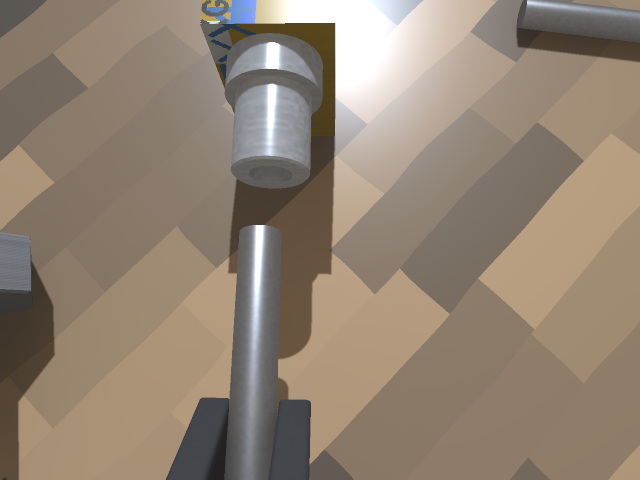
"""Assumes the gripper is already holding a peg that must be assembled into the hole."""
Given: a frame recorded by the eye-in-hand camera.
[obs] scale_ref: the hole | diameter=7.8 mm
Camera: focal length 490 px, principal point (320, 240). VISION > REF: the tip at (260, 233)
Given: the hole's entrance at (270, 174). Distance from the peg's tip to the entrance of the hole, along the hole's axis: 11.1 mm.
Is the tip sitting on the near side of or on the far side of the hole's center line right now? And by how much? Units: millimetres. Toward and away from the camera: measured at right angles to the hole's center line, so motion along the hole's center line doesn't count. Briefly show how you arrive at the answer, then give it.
Tip at (260, 233), hole at (270, 174)
Gap along the axis ≈ 11.1 mm
Pushed straight in, it lands at (263, 172)
Its miss has a component of 2.0 px to the near side
Scale that way ≈ 2.23 px/mm
Offset = 2.0 / 2.23 = 0.9 mm
So: 0.9 mm to the near side

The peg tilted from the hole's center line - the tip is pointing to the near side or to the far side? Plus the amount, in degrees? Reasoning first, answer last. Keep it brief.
Tip at (260, 233)
30 mm back along its center line: (252, 421)
If it were straight, that would be at (251, 420)
The difference has a component of 2.0 px to the near side
At about 0.6 px/mm, that's 2.0 / 0.6 = 3.3 mm
Its tail end leans asin(3.3 / 30) = 6° that way, so its tip points to the far side
So: 6° to the far side

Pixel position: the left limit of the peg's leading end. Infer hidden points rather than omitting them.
(239, 232)

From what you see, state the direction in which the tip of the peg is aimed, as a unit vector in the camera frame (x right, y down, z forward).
[0.00, -0.93, 0.37]

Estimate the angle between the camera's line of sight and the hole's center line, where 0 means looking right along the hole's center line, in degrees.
67
